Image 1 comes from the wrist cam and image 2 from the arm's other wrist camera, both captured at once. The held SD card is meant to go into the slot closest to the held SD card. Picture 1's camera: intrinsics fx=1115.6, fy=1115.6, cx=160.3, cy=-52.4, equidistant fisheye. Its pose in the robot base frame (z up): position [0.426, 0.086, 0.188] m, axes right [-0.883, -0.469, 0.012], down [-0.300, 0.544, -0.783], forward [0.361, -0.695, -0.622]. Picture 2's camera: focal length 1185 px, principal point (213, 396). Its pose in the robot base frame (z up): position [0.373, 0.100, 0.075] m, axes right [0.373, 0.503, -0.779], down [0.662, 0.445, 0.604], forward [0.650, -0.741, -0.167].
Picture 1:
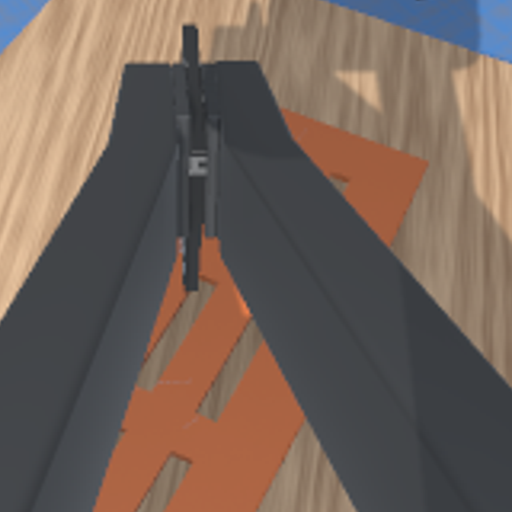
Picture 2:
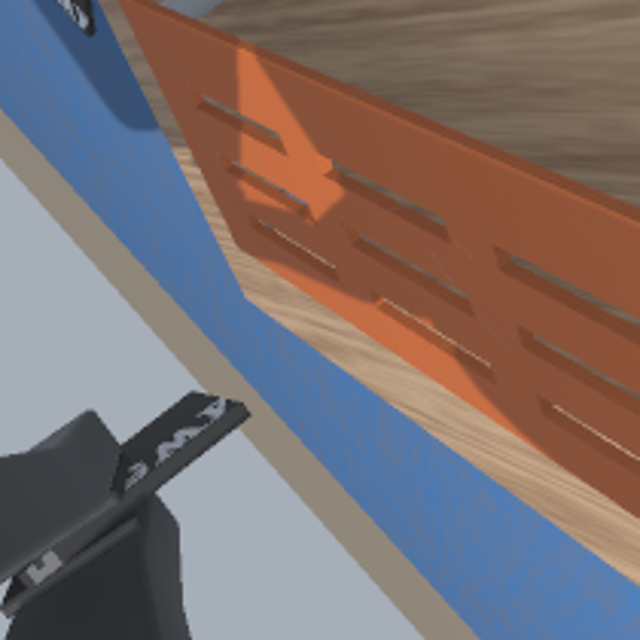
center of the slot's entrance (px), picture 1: (176, 331)
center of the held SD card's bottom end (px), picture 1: (187, 228)
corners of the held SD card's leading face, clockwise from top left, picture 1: (177, 169), (190, 169), (197, 292), (183, 292)
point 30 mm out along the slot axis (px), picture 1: (180, 229)
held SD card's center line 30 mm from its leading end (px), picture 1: (193, 94)
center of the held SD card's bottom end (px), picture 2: (220, 401)
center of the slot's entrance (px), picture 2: (405, 268)
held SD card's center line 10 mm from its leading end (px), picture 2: (157, 450)
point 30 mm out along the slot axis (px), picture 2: (224, 409)
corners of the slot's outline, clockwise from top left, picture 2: (341, 222), (467, 295), (475, 319), (350, 245)
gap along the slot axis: 30 mm
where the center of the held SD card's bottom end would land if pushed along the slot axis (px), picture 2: (400, 261)
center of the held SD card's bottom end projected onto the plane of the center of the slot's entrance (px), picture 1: (181, 330)
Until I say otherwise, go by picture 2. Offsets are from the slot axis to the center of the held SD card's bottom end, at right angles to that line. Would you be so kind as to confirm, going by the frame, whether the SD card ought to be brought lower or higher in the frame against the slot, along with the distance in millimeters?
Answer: Lower, 1 mm
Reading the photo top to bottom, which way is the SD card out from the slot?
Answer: Toward the top
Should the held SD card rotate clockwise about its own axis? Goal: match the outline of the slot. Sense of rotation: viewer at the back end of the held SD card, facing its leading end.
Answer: yes
